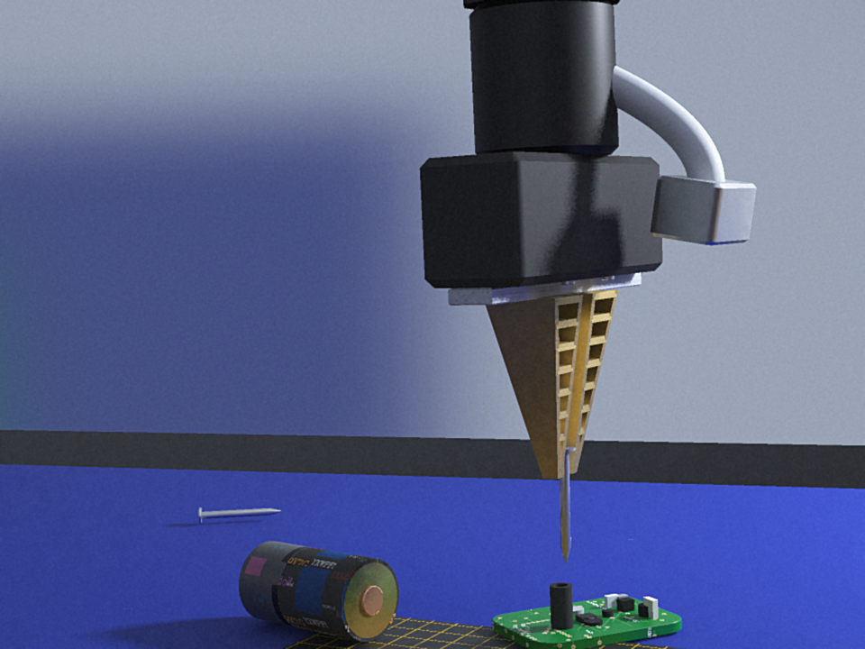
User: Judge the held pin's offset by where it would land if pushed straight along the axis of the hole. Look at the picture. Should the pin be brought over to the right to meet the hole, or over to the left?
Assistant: left
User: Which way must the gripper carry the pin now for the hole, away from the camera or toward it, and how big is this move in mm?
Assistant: Toward the camera, 6.5 mm.
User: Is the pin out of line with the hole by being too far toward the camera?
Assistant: No
